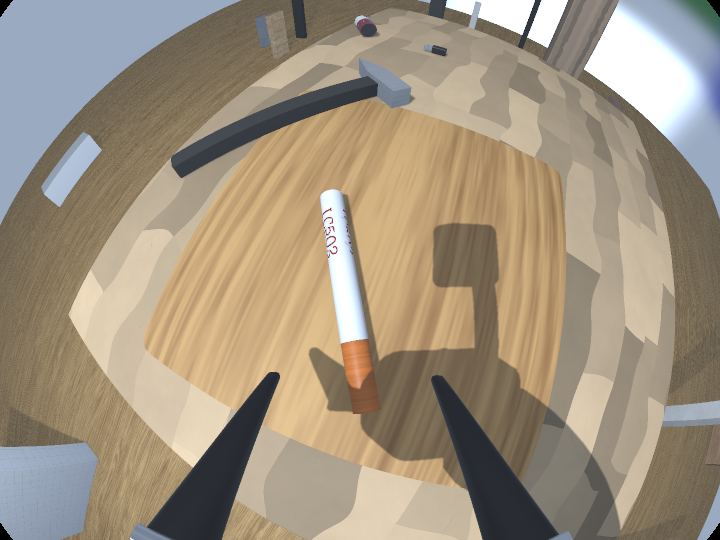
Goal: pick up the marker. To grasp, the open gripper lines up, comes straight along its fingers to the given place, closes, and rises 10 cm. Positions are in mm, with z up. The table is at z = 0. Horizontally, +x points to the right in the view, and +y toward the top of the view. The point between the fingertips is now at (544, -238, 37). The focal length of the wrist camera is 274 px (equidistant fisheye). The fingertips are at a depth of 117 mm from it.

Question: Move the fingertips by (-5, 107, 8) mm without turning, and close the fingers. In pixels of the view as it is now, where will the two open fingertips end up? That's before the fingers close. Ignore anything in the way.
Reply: (287, 176) and (408, 178)

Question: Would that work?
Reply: No.

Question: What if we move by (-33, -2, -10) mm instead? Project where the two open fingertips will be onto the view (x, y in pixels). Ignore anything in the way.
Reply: (226, 373) and (359, 384)

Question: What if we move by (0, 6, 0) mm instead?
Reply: (280, 363) and (430, 366)

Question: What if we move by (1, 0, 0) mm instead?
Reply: (282, 376) and (433, 378)

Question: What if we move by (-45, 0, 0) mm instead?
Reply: (198, 366) and (334, 381)
